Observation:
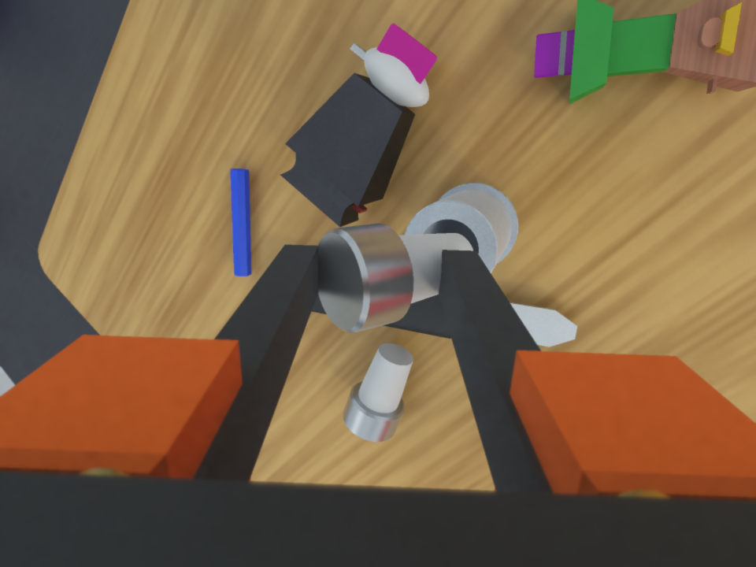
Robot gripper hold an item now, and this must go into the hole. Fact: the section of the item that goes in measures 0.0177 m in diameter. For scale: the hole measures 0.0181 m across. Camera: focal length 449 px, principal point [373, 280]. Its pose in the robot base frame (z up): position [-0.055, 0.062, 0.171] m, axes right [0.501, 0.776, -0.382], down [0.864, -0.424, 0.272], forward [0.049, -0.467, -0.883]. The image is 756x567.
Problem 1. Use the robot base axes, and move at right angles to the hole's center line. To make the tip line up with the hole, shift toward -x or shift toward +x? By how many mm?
-x, 2.8 mm
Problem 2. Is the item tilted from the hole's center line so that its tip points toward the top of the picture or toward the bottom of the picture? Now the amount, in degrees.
down, 0.3°
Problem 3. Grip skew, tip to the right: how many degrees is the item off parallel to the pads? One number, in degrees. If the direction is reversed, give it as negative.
+54.9
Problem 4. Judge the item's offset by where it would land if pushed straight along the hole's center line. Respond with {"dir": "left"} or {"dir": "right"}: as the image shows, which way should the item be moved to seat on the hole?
{"dir": "left"}
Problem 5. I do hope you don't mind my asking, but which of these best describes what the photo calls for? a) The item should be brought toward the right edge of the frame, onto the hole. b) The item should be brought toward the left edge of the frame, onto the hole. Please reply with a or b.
b
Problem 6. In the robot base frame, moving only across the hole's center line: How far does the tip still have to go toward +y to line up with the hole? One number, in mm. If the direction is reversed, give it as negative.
-3.5
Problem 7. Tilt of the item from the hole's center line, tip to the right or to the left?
right
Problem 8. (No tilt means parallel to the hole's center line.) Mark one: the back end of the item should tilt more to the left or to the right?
right
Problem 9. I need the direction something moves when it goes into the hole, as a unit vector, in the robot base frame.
[0.00, 0.00, -1.00]
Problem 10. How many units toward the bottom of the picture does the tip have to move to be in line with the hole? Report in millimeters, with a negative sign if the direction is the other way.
-0.4
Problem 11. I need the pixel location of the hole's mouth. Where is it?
[448, 249]
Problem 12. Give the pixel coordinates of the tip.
[455, 259]
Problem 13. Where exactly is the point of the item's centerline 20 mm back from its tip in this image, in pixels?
[397, 270]
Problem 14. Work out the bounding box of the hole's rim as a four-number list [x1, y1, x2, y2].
[419, 219, 478, 278]
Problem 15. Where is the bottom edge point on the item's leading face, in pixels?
[454, 285]
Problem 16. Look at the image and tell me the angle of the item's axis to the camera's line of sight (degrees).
47.1°
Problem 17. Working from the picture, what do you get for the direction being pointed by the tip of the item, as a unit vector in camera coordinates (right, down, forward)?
[0.83, -0.16, 0.53]
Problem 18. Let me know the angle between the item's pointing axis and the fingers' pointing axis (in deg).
54.9°
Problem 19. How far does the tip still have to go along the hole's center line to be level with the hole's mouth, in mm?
10.2 mm
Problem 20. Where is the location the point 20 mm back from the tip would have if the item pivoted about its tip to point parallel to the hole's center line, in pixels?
[437, 279]
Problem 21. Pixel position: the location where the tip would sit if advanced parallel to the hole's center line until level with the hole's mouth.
[463, 251]
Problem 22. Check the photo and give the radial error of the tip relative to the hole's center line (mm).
4.5 mm
